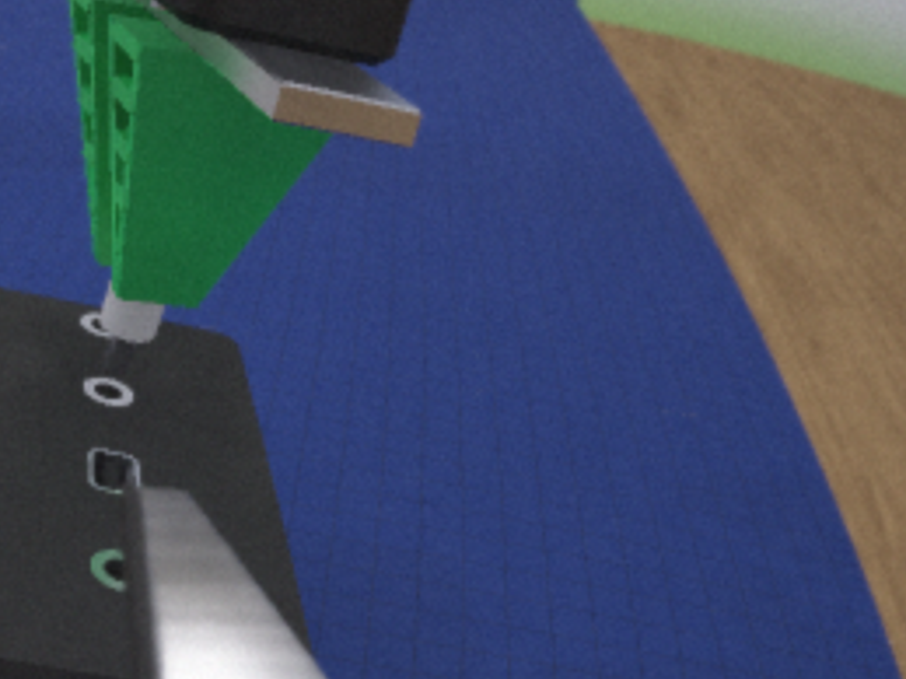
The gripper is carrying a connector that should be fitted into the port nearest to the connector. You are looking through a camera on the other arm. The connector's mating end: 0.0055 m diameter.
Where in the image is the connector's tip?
(113, 371)
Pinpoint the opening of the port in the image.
(108, 391)
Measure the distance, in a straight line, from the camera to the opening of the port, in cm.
26.1 cm
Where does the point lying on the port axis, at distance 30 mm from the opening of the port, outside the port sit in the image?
(144, 263)
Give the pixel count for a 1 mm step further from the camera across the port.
2.3
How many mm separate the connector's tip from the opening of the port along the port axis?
4.8 mm
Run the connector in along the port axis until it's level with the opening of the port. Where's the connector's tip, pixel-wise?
(107, 391)
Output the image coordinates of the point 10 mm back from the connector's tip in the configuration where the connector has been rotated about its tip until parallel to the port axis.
(125, 329)
